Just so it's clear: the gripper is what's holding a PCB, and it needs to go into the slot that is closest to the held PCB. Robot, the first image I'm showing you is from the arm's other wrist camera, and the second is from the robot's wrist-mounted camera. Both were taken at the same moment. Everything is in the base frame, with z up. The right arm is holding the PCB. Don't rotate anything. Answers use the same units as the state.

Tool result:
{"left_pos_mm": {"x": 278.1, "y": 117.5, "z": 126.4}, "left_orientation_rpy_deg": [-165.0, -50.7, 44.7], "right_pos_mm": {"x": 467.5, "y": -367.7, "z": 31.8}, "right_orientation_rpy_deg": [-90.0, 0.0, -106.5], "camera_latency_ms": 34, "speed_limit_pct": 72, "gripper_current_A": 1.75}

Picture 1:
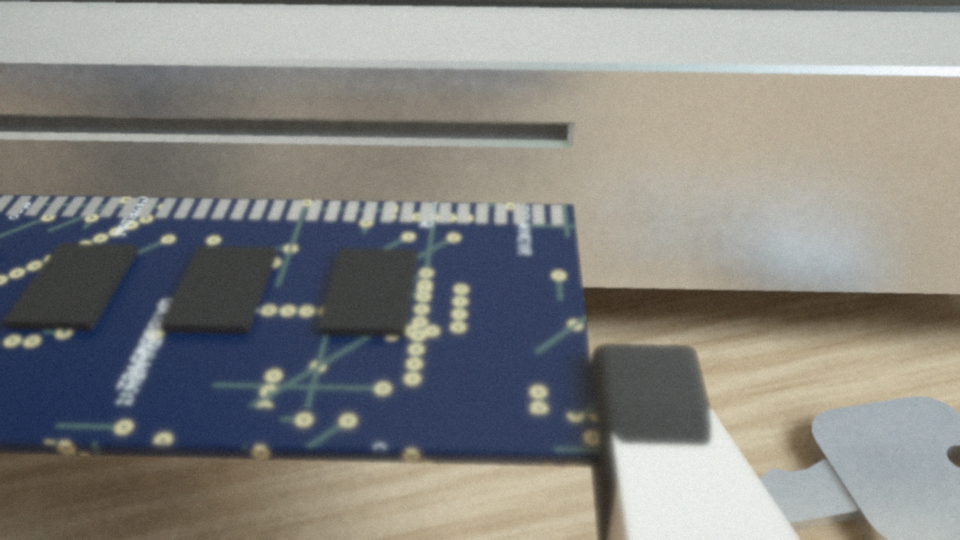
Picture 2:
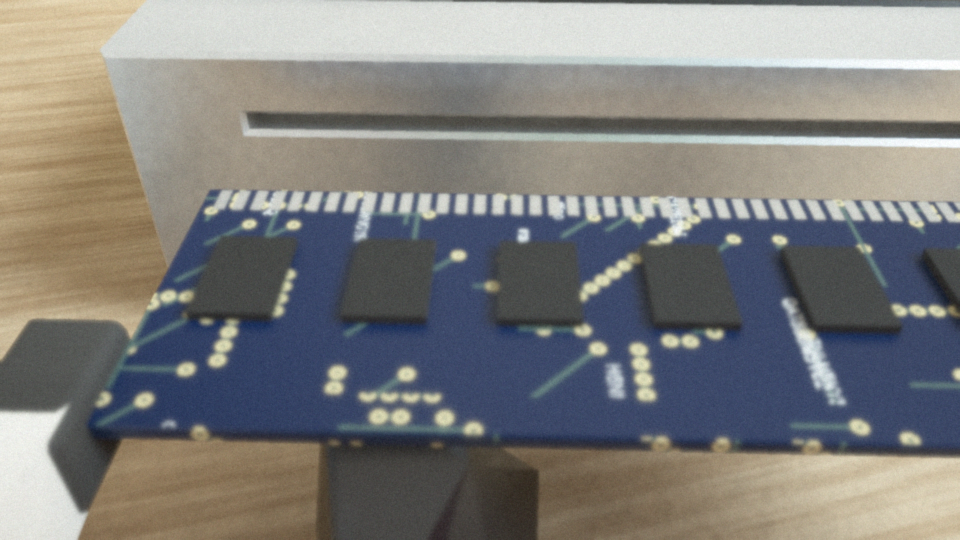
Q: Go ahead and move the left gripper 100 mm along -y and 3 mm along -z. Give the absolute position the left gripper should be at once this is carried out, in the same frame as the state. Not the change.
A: {"x": 278.1, "y": 17.5, "z": 123.4}
